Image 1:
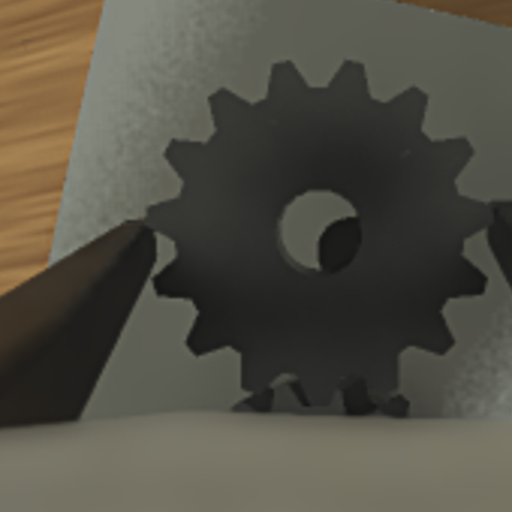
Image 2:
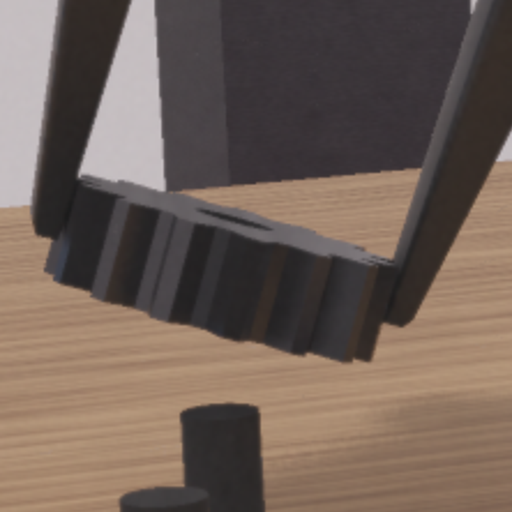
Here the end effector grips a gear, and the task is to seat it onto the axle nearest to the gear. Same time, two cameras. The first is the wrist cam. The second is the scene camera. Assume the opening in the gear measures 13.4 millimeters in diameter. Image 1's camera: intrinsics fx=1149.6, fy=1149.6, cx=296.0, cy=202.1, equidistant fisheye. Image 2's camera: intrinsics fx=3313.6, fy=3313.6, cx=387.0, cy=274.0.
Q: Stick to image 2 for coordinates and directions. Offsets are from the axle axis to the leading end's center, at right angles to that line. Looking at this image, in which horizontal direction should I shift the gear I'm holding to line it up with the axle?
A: To the right.
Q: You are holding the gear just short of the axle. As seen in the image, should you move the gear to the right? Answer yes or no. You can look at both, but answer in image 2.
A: Yes
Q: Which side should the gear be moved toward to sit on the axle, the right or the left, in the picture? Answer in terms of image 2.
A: right
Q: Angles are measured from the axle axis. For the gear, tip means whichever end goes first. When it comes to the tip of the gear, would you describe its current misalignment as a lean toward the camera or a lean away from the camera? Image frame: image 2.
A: Toward
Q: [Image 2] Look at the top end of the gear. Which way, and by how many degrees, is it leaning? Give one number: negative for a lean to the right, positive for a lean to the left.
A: -18.3°
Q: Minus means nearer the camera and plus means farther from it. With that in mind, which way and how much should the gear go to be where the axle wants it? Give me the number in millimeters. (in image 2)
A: -5.0 mm
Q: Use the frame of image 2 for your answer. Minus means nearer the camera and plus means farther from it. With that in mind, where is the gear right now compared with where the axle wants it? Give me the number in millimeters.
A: +5.0 mm
